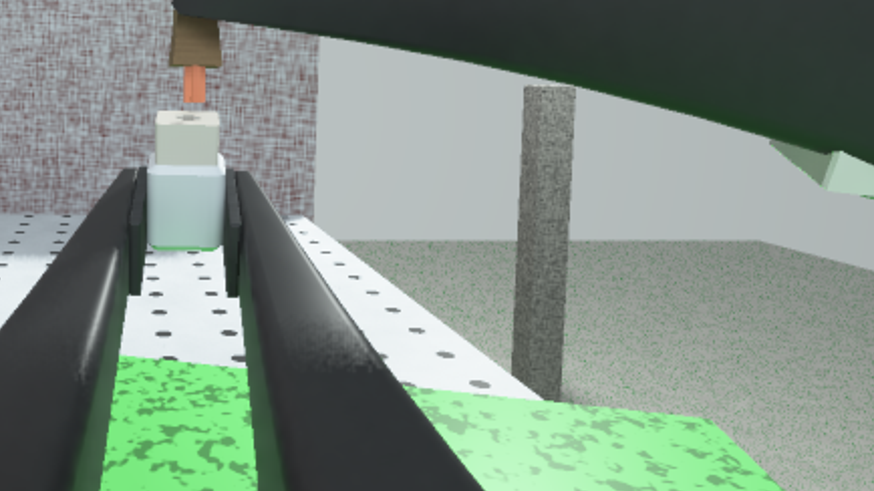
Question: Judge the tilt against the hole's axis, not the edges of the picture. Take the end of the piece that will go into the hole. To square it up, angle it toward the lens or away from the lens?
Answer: Away from the lens
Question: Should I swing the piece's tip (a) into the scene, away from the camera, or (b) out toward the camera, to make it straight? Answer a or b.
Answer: a
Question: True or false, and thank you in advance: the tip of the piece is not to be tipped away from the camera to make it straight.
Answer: False
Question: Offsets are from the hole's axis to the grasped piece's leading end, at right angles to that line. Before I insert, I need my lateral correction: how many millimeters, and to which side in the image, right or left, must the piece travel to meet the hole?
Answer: 1.2 mm, left
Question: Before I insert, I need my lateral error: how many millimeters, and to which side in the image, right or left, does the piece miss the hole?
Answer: 1.2 mm, right
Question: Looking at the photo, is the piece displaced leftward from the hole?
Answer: No
